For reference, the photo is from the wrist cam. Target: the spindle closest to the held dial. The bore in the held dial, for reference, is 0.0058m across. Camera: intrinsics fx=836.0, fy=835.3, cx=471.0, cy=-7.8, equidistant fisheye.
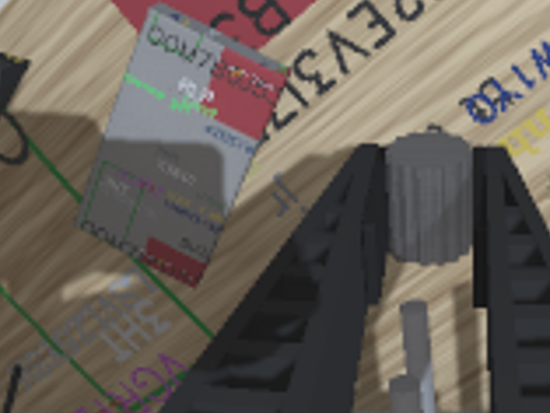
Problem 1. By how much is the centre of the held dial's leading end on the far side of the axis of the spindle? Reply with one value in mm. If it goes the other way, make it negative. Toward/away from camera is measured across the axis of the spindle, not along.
-6
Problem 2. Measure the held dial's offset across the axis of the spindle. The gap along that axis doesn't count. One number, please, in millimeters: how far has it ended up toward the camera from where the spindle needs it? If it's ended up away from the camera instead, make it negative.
+6 mm
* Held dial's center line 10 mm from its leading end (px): (430,196)
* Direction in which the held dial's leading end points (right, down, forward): [0.00, 0.96, 0.28]
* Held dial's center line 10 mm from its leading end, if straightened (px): (428,194)
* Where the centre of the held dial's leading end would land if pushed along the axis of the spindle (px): (436,322)
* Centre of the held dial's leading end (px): (431,243)
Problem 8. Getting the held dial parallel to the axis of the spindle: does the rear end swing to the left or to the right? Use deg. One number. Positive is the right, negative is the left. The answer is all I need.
-2
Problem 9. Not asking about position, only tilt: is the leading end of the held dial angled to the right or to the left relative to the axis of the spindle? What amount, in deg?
2° left
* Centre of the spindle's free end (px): (413,306)
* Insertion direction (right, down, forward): [0.04, 0.98, 0.19]
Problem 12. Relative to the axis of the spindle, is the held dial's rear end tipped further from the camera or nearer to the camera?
Nearer
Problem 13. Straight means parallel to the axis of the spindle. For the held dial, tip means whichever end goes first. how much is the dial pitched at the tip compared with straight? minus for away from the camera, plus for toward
-5°
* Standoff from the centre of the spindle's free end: 18 mm
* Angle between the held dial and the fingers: 90°
